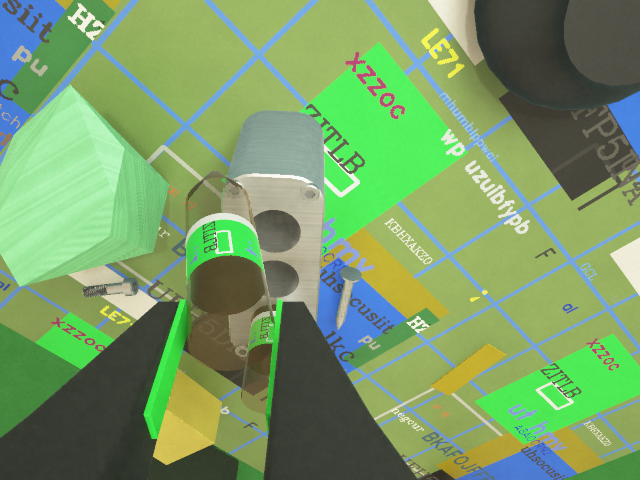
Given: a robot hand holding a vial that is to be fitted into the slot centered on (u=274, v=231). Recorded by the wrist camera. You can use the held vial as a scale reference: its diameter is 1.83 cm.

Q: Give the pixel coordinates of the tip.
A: [214, 177]
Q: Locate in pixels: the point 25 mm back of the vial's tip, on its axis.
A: [220, 222]
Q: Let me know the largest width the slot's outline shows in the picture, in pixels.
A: 52
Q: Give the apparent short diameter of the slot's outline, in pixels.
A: 42
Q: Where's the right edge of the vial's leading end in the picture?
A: [222, 178]
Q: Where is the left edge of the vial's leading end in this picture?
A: [207, 176]
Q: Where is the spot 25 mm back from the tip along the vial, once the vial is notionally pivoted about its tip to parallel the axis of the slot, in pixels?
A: [199, 222]
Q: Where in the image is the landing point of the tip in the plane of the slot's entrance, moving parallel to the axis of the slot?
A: [220, 159]
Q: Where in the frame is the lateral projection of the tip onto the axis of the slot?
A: [272, 251]
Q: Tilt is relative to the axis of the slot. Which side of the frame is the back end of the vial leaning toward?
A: Right
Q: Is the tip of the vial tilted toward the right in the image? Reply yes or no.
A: no
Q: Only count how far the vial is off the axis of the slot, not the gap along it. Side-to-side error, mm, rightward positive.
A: -23 mm
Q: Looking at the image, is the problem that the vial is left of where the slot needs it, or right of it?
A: It's left of it.
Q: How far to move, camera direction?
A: 24 mm away from the camera.
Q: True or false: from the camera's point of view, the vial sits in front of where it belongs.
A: True
